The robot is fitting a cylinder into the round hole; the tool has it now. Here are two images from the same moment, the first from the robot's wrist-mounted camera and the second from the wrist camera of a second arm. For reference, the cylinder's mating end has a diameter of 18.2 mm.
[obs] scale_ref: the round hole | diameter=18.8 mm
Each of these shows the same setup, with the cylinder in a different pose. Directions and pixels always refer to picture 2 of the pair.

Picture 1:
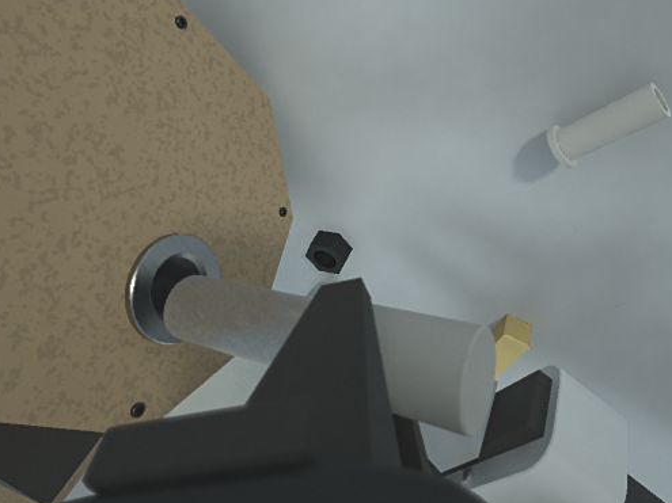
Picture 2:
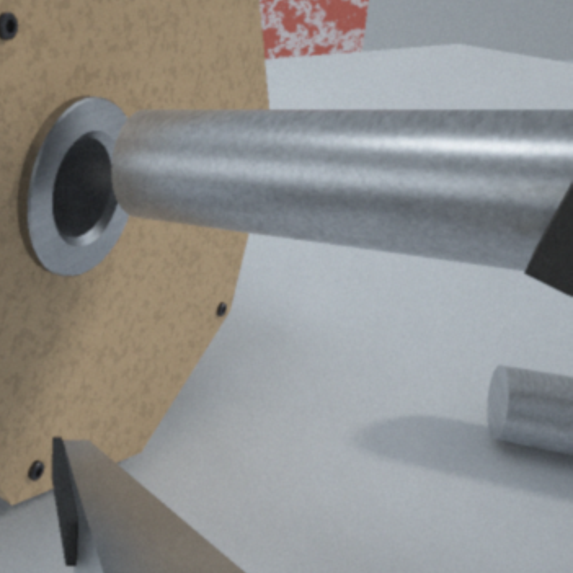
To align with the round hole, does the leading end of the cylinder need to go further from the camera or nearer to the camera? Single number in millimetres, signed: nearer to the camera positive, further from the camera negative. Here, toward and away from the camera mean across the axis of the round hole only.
-1.9
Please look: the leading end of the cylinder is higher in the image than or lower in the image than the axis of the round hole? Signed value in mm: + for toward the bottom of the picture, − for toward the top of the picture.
-6.1
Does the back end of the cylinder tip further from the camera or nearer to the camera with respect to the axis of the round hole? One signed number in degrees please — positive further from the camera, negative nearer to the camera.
-2
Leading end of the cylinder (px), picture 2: [143, 164]
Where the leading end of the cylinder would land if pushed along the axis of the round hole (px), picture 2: [90, 155]

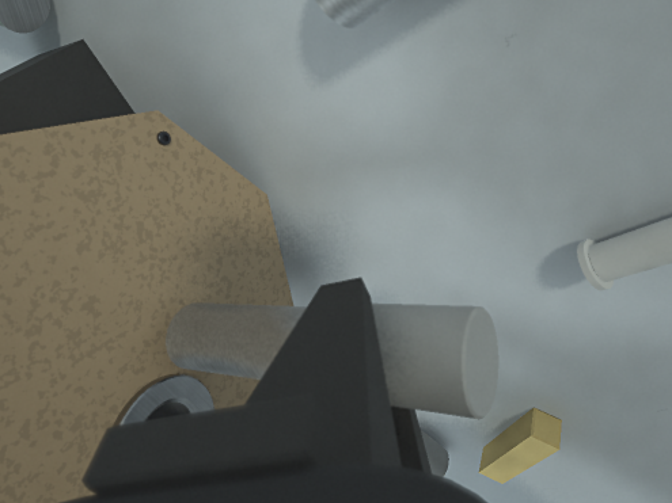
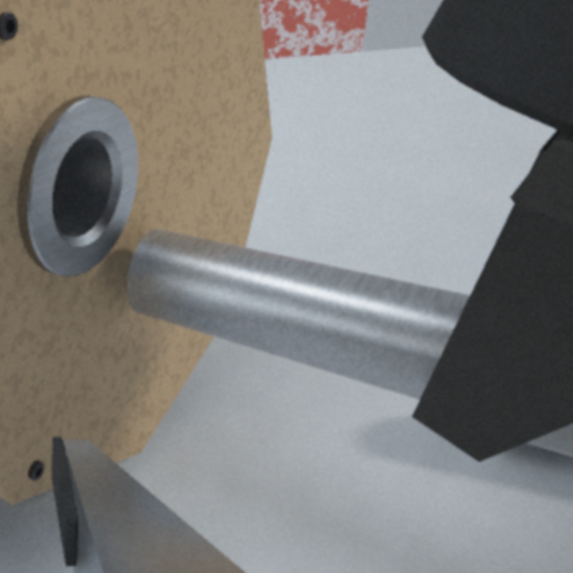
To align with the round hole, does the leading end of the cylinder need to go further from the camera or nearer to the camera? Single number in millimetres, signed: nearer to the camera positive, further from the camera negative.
24.8
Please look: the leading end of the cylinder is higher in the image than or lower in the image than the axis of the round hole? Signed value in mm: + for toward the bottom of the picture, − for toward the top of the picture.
12.5
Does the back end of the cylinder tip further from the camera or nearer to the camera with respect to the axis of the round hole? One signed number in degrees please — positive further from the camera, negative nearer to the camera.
3
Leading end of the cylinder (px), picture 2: [148, 271]
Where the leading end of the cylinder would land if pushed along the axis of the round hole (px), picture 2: [137, 267]

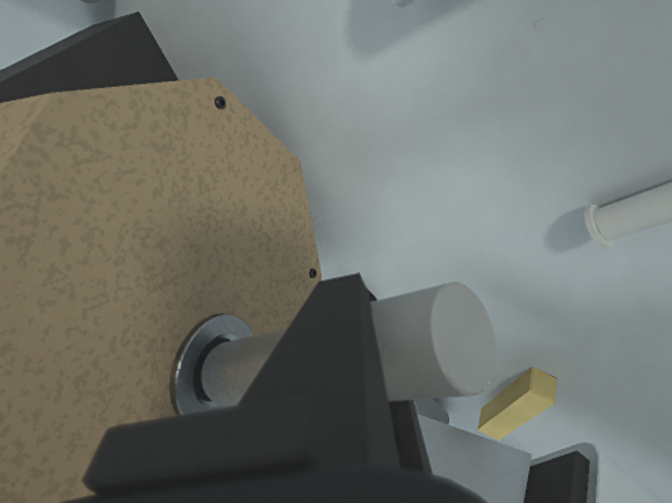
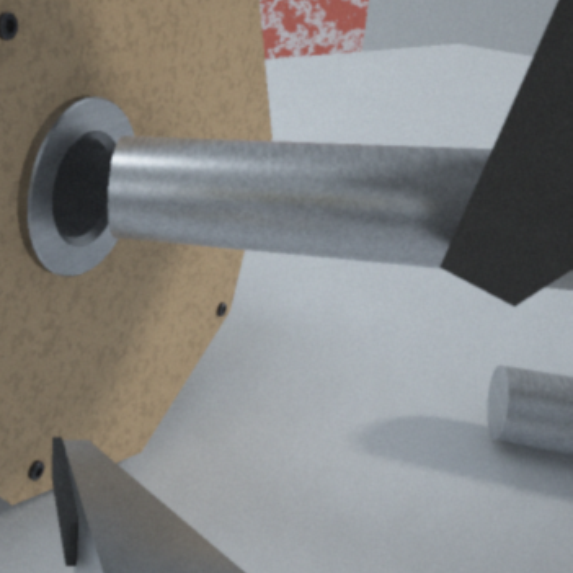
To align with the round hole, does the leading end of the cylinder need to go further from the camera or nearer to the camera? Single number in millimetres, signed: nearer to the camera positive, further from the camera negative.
0.9
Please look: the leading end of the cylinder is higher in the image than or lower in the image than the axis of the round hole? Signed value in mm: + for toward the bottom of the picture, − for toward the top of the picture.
-1.5
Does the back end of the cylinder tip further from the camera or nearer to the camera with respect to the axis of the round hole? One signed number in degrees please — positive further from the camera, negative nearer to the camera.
21
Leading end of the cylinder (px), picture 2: [119, 187]
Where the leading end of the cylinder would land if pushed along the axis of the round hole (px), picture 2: [93, 181]
